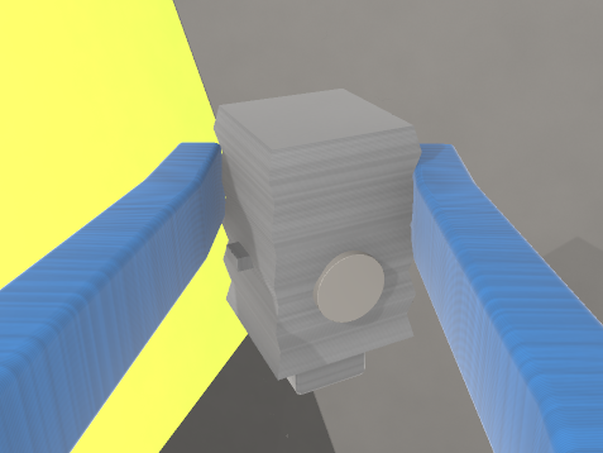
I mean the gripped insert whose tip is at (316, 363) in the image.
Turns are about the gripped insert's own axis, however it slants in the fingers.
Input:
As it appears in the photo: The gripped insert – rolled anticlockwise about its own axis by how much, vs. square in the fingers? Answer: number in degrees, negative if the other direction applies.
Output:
+28.9
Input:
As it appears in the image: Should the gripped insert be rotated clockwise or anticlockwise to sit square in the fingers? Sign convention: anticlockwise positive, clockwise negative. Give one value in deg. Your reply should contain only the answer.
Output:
-28.9
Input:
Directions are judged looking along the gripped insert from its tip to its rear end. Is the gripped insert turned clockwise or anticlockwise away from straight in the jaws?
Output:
Clockwise
